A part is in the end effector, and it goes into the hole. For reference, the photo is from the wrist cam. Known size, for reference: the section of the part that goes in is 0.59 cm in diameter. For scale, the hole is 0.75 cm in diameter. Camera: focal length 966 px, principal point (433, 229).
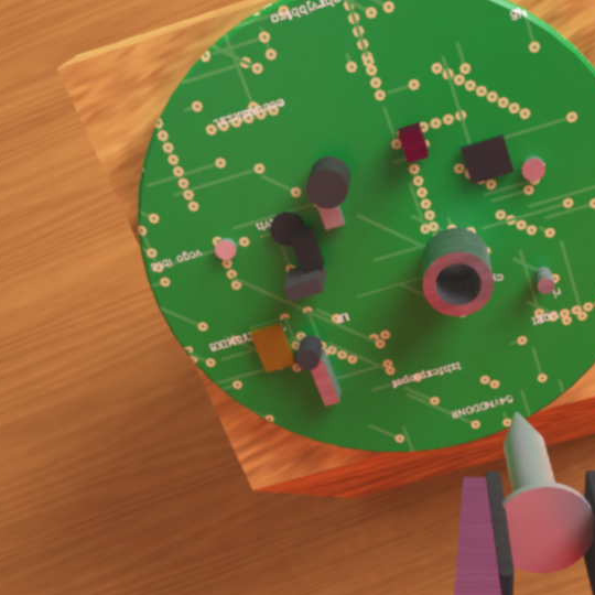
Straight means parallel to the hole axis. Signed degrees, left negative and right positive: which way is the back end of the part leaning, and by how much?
+2°
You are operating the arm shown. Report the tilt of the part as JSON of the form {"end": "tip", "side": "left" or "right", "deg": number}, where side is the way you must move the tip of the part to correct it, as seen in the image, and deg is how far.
{"end": "tip", "side": "right", "deg": 2}
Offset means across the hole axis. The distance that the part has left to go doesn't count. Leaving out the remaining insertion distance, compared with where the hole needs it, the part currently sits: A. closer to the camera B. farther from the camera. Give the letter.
B
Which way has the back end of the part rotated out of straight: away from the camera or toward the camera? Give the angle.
Toward the camera, 2°
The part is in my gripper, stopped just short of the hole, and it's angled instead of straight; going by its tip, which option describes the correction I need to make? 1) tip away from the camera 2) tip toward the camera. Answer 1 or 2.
2
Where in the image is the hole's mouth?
(458, 284)
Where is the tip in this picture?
(516, 414)
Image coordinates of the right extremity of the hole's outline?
(481, 281)
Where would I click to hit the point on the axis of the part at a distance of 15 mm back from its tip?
(529, 470)
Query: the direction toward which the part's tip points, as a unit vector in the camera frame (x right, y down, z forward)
[-0.04, -0.33, 0.94]
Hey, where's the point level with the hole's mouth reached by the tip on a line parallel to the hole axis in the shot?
(506, 361)
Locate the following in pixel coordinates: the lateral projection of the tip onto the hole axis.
(463, 331)
